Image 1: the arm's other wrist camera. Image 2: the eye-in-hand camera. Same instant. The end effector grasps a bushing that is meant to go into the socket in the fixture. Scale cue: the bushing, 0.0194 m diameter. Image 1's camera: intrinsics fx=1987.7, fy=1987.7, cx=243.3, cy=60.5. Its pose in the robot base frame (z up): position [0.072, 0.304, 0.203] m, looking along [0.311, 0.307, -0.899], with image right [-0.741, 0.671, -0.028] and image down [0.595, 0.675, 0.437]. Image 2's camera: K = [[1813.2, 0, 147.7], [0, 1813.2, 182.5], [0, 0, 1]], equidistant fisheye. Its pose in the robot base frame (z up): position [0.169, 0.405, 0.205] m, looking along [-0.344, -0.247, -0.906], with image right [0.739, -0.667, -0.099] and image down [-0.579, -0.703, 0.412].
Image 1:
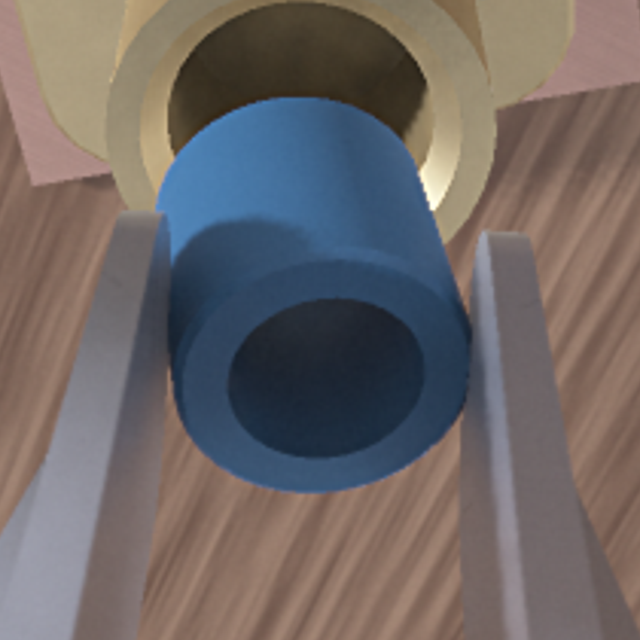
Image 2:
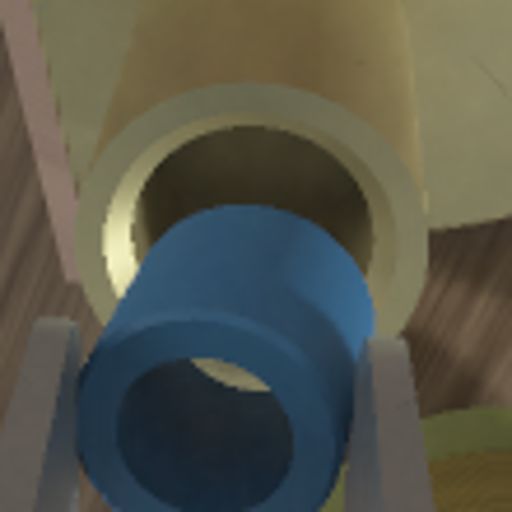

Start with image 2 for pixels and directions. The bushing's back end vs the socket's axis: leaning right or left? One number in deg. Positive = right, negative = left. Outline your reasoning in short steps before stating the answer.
Leading end at (252, 319)
10 mm back along its center line: (228, 378)
If it were straight, that would be at (245, 384)
The difference has a component of 17.6 px left
At about 13.63 px/mm, that's 17.6 / 13.63 = 1.3 mm
Its back end leans asin(1.3 / 10) = 7° that way, so its leading end points right
Final answer: -7
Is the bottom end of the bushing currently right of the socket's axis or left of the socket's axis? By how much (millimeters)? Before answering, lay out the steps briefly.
Leading end at (252, 319), socket at (250, 248)
Gap along the axis ≈ 12.3 mm
Pushed straight in, it lands at (259, 249)
Its miss has a component of 8.2 px right
Scale that way ≈ 11.87 px/mm
Offset = 8.2 / 11.87 = 0.7 mm
Final answer: 0.7 mm right
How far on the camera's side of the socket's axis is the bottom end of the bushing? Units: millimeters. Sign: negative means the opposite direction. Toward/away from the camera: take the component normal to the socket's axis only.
0.0
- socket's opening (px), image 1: (300, 135)
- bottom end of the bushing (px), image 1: (290, 215)
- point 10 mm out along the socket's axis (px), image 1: (299, 200)
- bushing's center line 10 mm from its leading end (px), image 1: (308, 296)
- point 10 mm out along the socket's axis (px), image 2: (244, 304)
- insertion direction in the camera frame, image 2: [0.10, -0.41, 0.91]
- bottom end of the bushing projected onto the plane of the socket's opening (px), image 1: (291, 134)
